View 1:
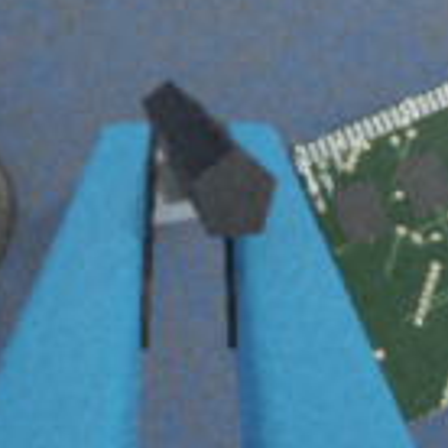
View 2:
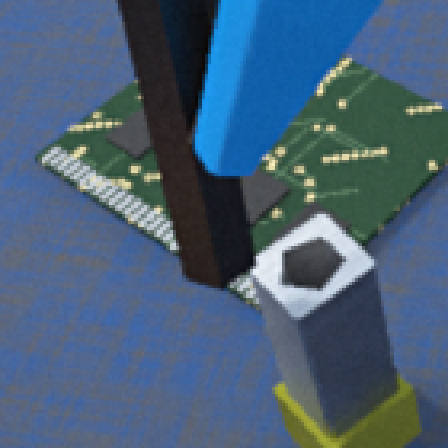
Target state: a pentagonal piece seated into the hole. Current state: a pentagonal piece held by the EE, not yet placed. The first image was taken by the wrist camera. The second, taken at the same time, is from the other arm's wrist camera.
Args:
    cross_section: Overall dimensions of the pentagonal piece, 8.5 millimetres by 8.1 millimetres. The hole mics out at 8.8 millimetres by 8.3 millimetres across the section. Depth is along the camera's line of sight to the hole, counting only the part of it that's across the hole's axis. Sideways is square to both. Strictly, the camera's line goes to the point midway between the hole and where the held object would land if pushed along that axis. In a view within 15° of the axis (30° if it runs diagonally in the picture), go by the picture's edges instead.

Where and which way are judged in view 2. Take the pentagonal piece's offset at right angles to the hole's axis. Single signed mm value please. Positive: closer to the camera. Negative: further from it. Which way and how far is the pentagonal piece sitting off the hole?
3.4

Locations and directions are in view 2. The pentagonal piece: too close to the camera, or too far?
Too close

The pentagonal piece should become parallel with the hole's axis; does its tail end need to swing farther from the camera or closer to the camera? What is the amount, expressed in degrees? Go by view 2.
Closer, 9°

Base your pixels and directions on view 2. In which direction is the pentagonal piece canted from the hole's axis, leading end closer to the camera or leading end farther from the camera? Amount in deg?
Closer, 9°

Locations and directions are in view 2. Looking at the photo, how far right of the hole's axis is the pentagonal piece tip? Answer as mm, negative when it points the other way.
-10.2

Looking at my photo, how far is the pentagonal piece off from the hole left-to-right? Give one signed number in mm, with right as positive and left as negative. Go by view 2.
-10.2 mm

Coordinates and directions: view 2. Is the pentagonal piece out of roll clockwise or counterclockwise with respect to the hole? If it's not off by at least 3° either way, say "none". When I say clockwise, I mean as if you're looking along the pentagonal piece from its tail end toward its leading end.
Clockwise

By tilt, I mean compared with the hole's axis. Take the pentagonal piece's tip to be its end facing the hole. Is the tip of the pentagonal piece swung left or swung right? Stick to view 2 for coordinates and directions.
It's swung left.

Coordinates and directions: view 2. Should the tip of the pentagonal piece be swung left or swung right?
It should be swung right.
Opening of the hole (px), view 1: [178, 177]
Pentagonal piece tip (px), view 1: [168, 109]
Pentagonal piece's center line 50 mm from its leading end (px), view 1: [222, 179]
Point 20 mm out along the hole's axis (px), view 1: [176, 192]
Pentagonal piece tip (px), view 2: [220, 264]
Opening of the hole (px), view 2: [310, 264]
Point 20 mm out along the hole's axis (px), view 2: [283, 159]
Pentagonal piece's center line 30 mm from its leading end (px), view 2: [175, 55]
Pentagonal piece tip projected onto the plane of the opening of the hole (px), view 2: [236, 311]
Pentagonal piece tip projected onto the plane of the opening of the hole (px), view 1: [169, 106]

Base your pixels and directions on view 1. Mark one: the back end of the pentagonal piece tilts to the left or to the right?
right
